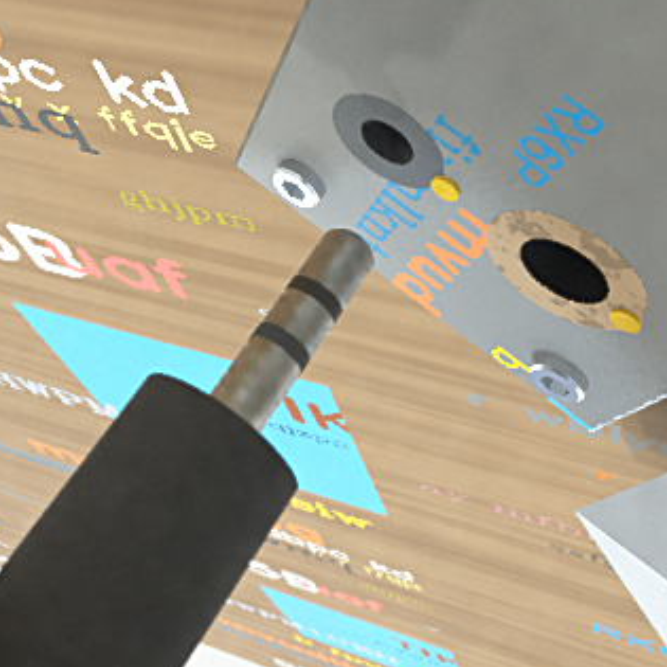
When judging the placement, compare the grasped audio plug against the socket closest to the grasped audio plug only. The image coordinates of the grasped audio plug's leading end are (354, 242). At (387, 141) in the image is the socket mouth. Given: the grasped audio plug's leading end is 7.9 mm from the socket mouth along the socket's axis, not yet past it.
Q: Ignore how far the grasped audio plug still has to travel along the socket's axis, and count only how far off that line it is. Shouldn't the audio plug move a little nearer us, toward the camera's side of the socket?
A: No

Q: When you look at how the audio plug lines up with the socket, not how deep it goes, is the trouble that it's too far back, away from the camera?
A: No
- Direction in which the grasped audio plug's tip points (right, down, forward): [0.55, -0.65, 0.52]
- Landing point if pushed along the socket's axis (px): (418, 152)
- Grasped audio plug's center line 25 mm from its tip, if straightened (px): (86, 616)
